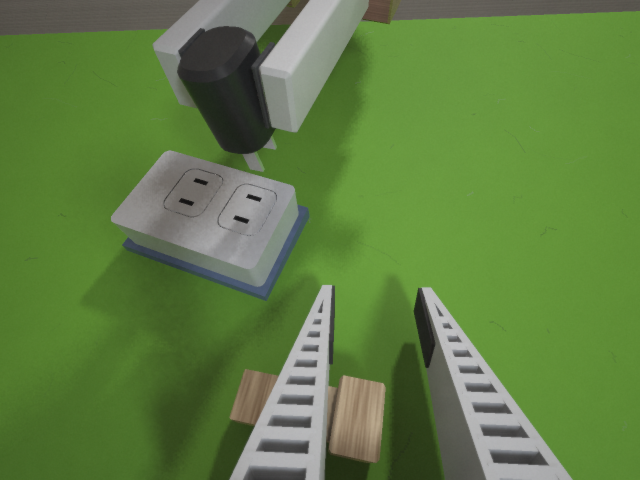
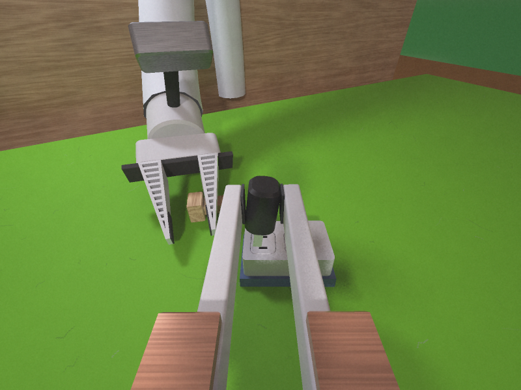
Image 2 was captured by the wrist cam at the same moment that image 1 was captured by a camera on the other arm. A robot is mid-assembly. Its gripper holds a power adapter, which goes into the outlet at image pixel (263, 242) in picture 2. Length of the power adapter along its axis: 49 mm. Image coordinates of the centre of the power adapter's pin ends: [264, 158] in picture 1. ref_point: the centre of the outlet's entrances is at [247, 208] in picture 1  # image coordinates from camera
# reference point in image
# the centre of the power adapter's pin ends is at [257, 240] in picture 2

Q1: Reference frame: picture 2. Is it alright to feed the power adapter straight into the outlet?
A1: Not yet. Swing the power adapter's tail end 7° left and 3° toward the camera, pivoting on its tip. Move the power adapter 4.7 mm right and 15.5 mm away from the camera. Then guide it straight in.
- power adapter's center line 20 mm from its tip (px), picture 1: [247, 121]
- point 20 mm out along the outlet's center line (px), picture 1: [236, 180]
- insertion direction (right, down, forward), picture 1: [0.01, 0.50, 0.87]
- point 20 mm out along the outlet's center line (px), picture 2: [262, 224]
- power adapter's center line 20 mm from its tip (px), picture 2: [260, 219]
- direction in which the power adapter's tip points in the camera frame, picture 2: [-0.12, 0.84, 0.52]
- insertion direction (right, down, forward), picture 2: [0.01, 0.82, 0.57]
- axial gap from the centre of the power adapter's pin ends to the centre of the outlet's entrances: 18.2 mm
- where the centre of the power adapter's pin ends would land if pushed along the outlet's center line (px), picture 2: [257, 256]
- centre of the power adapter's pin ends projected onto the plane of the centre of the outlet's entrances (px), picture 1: [270, 185]
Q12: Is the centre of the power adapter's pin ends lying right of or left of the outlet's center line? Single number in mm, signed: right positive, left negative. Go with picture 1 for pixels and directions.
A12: +13.4
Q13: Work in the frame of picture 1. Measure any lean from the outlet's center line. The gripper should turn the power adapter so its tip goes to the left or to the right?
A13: So the tip goes to the left.
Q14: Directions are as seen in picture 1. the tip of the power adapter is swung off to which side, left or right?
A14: right
